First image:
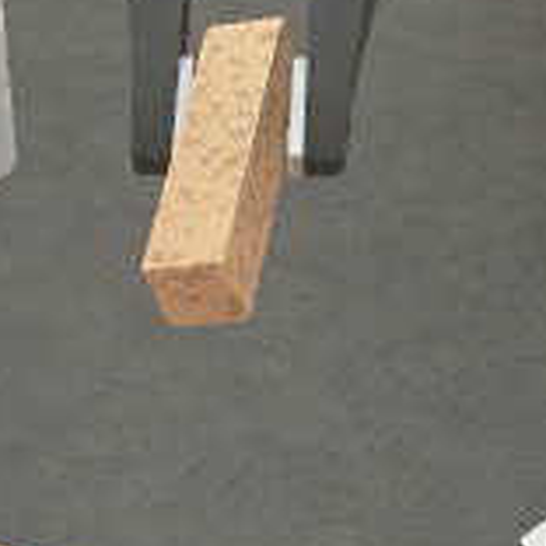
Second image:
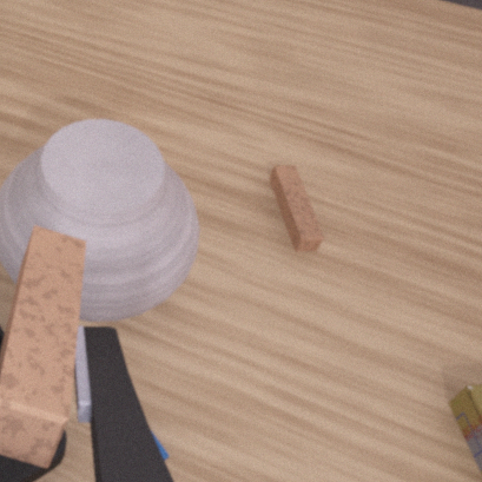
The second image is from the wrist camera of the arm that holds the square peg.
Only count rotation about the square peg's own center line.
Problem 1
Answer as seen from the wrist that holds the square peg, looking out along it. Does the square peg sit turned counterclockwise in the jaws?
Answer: no
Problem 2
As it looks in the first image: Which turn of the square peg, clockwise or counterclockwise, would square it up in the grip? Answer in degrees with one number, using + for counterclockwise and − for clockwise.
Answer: -16
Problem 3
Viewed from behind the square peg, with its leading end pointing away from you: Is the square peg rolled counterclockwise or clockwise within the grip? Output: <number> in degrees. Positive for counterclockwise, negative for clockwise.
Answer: -16
